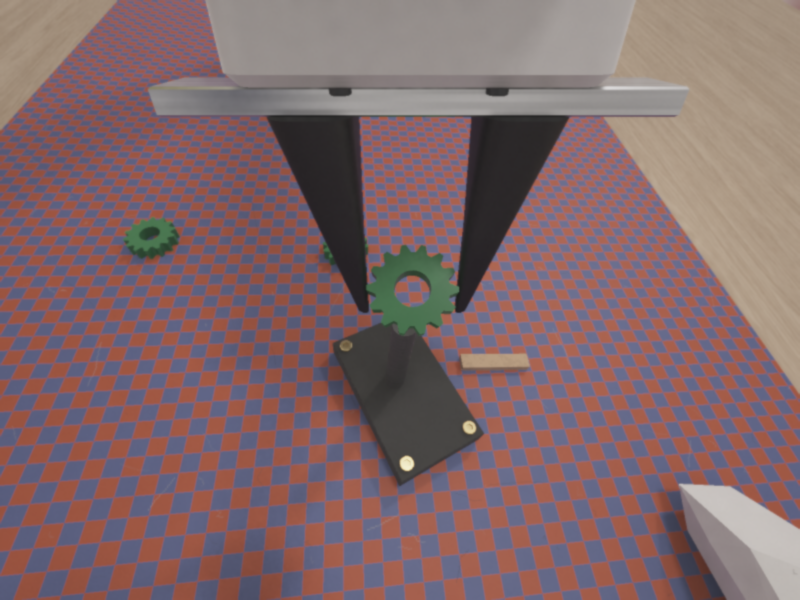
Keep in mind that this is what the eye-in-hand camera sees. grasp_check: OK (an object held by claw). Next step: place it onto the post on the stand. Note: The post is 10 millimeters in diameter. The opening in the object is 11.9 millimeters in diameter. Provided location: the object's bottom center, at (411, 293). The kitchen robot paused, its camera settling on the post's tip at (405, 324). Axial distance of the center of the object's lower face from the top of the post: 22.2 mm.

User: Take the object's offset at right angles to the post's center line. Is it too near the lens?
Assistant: Yes

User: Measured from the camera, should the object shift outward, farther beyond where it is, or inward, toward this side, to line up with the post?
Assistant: Outward

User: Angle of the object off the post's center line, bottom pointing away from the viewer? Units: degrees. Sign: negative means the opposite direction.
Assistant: 25

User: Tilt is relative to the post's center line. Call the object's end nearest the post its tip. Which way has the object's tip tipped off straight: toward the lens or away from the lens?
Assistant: Away from the lens, by 25°.
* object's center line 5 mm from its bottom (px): (412, 290)
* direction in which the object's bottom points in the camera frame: [0.00, 0.17, 0.99]
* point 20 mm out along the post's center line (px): (410, 295)
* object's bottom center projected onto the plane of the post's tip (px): (405, 326)
